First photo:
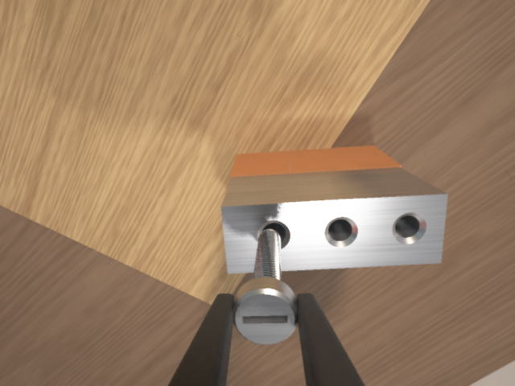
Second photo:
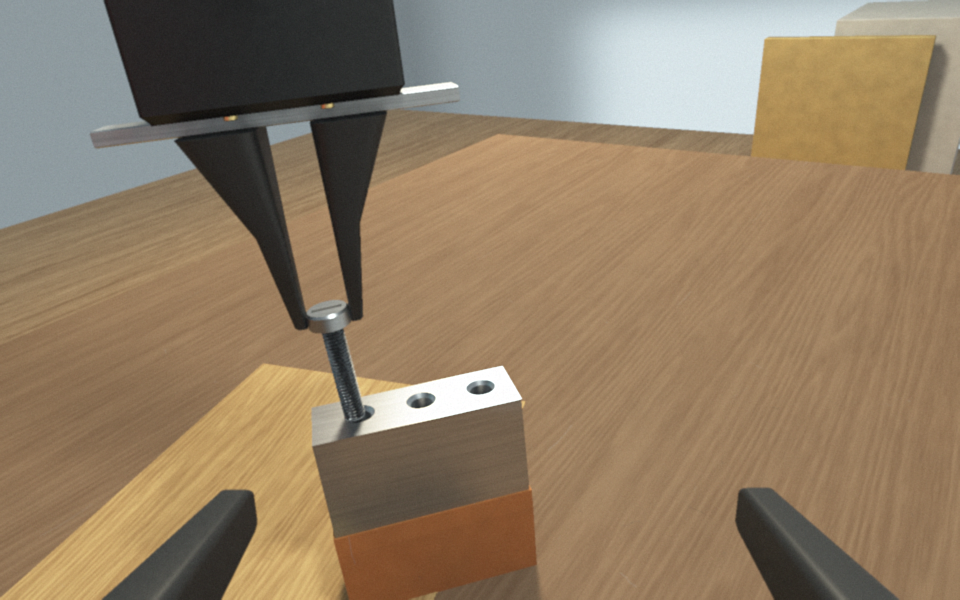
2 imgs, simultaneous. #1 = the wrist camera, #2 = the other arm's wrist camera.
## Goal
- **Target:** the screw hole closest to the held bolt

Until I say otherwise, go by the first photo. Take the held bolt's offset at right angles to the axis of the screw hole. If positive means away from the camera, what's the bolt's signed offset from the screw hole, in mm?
+1 mm
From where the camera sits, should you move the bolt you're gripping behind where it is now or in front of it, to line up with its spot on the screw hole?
In front
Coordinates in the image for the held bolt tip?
(269, 238)
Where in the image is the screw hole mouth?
(274, 235)
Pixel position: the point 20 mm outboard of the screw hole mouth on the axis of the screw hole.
(275, 256)
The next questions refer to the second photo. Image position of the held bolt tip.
(355, 415)
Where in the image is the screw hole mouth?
(359, 413)
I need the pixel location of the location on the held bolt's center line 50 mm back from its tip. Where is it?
(329, 320)
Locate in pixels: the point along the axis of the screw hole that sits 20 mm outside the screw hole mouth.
(351, 377)
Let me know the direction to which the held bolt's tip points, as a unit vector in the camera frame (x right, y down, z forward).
[0.14, 0.90, 0.40]
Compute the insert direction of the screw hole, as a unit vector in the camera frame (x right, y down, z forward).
[0.10, 0.91, 0.40]
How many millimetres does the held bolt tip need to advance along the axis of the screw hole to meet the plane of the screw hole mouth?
0 mm
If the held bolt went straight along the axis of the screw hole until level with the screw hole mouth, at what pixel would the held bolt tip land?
(355, 416)
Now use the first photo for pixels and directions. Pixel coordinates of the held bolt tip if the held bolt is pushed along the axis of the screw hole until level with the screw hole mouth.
(269, 238)
